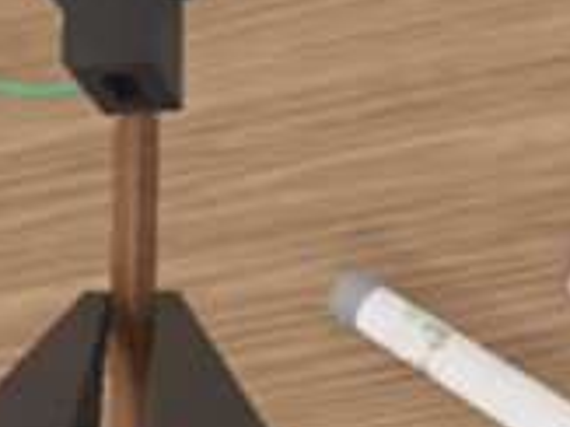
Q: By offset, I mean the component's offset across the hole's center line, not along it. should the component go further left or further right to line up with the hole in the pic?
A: further left
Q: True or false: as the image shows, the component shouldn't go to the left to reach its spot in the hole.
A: False
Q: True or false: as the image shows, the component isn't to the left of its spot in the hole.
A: True
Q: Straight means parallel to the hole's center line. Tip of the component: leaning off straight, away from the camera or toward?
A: Toward
